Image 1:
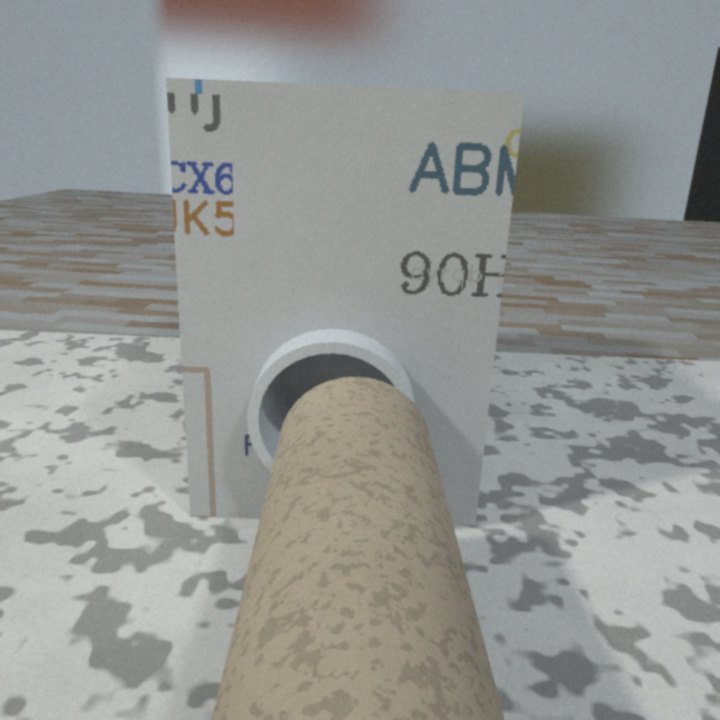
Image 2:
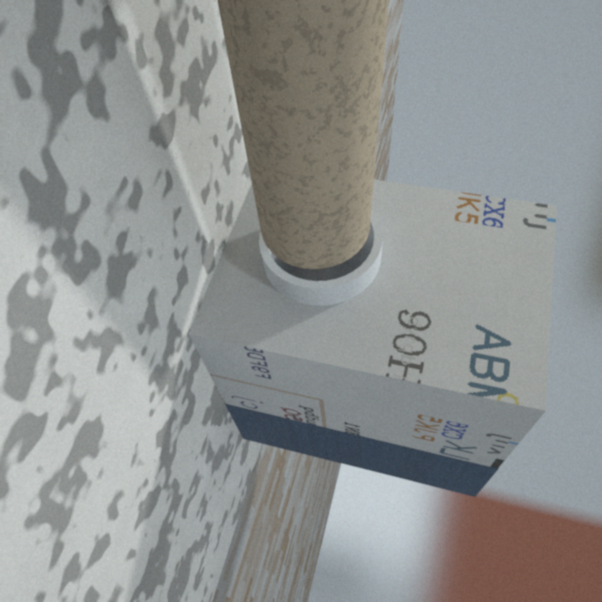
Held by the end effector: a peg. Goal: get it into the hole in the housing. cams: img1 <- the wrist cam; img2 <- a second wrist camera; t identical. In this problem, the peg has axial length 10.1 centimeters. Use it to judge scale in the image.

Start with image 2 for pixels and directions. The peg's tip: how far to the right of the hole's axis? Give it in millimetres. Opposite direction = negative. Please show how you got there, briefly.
Tip at (315, 223), hole at (320, 236)
Gap along the axis ≈ 12.3 mm
Pushed straight in, it lands at (317, 250)
Its miss has a component of 4.1 px to the left
Scale that way ≈ 3.37 px/mm
Offset = 4.1 / 3.37 = 1.2 mm
Final answer: -1.2

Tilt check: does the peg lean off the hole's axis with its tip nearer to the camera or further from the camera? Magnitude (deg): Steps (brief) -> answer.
Tip at (315, 223)
50 mm back along its center line: (306, 65)
If it were straight, that would be at (300, 62)
The difference has a component of 3.1 px nearer to the camera
At about 3.14 px/mm, that's 3.1 / 3.14 = 1.0 mm
Its tail end leans asin(1.0 / 50) = 1° that way, so its tip points further from the camera
Final answer: further, 1°

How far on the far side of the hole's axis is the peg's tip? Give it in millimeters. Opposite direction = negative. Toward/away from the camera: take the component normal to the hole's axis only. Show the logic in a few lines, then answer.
Image 2: tip at (315, 223), hole at (320, 236)
Image 1: tip at (354, 447), hole at (331, 422)
Let g be the gap along the axis, d the offset away from image 2's camera, and s the offset to the right in image 2
s ≈ -1.2 mm
In image 2 it looks 3.8 mm out along the axis: 0.62 g + 0.78 d = 3.8
In image 1 it looks 5.0 mm across the axis (right is positive): -0.93 d - 0.37 s = 5.0
Solving: g = 12.3 mm, d = -4.9 mm
Final answer: -4.9

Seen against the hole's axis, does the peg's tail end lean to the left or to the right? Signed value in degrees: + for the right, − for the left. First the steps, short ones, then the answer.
Tip at (315, 223)
50 mm back along its center line: (306, 65)
If it were straight, that would be at (300, 62)
The difference has a component of 5.7 px to the right
At about 5.03 px/mm, that's 5.7 / 5.03 = 1.1 mm
Its tail end leans asin(1.1 / 50) = 1° that way, so its tip points to the left
Final answer: 1
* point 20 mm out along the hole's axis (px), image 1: (327, 467)
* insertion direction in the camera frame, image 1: [0.00, -0.34, 0.94]
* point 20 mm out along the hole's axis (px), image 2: (316, 190)
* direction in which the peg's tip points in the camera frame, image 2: [0.05, 0.51, 0.86]
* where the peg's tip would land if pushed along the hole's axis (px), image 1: (355, 421)

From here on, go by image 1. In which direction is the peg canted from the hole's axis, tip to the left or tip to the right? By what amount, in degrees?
left, 1°

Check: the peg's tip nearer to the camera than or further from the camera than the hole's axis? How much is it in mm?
nearer, 0.5 mm

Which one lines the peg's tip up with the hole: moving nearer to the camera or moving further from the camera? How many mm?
further, 0.5 mm
